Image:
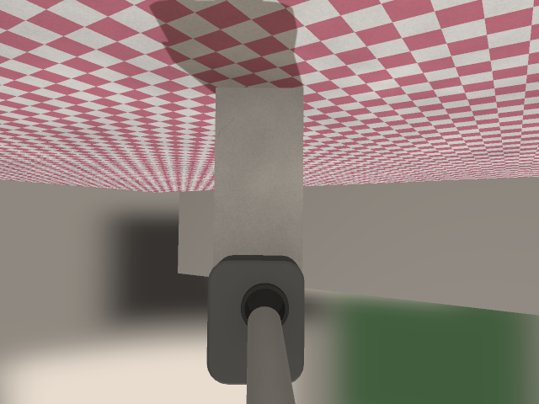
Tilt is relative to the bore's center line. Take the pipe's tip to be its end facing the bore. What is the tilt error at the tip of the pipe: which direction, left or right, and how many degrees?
Left, 2°
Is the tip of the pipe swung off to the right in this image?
No.
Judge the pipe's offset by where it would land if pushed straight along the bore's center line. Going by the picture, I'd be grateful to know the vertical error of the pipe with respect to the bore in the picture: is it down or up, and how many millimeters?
Down, 3.7 mm
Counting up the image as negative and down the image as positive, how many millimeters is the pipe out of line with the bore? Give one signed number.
+3.7 mm
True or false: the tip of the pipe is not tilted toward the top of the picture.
False
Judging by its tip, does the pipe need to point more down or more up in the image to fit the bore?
down
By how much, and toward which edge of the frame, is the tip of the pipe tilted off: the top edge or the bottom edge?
11° toward the top edge
